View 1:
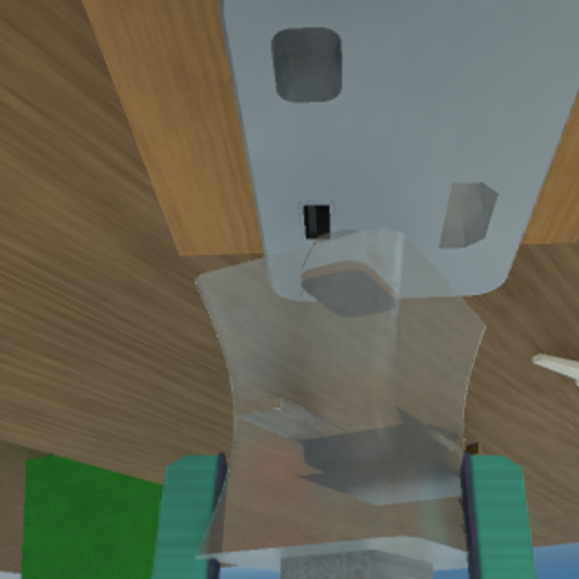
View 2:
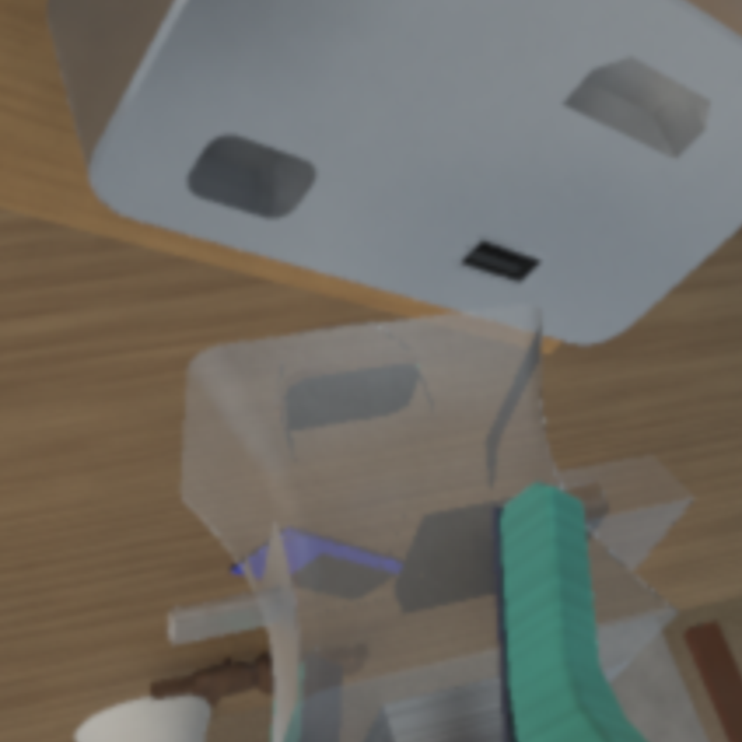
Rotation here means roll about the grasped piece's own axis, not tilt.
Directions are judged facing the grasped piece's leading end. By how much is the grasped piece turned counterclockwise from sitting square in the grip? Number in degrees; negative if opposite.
-26

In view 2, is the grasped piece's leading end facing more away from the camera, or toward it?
away
